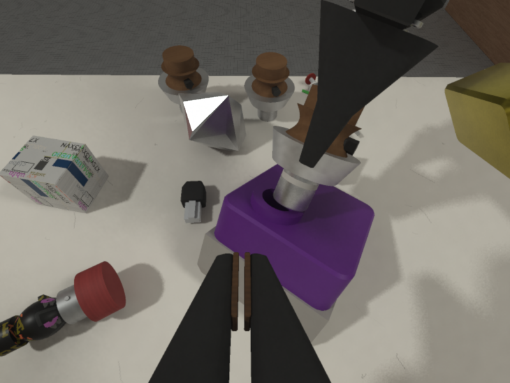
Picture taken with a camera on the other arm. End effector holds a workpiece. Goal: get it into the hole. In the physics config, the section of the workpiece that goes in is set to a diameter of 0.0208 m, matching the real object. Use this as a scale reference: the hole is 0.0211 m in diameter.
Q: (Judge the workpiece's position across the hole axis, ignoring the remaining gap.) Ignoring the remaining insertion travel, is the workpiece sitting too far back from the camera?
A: No.

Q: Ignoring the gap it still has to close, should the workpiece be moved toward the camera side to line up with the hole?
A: No

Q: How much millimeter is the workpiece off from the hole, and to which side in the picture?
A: 5.9 mm to the right

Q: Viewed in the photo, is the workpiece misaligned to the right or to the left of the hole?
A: Right

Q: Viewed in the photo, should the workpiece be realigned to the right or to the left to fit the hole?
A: Left

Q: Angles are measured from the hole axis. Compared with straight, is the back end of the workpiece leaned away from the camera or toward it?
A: Away from the camera
